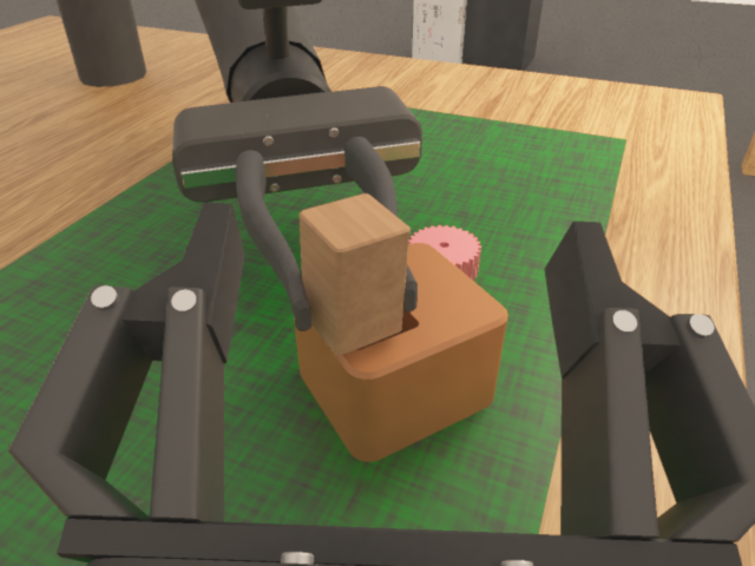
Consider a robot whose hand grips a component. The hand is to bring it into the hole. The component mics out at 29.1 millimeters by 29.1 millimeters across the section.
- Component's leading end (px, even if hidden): [351, 322]
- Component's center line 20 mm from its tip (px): [352, 280]
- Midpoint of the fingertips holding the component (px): [358, 309]
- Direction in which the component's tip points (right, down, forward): [-0.03, 0.81, 0.59]
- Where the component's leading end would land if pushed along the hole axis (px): [352, 328]
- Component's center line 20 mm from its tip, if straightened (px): [350, 281]
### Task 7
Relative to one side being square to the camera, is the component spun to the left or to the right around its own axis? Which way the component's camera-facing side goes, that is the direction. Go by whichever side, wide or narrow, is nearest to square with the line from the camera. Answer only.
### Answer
Right
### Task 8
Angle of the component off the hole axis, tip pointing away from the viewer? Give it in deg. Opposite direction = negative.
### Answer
0
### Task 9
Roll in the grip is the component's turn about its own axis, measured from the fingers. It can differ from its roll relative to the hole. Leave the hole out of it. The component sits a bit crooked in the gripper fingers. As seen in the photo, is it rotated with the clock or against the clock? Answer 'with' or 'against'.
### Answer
against
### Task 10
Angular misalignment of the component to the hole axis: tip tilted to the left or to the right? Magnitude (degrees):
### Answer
Left, 2°
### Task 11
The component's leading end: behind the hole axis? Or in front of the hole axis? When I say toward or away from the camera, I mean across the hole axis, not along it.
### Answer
In front
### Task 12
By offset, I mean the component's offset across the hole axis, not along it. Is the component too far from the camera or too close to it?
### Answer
Too close to the camera, by 7 mm.
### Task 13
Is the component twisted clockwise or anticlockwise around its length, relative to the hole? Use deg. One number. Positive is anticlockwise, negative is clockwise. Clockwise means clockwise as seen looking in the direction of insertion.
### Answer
2
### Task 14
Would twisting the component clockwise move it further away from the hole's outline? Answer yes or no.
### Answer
No
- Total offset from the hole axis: 10 mm
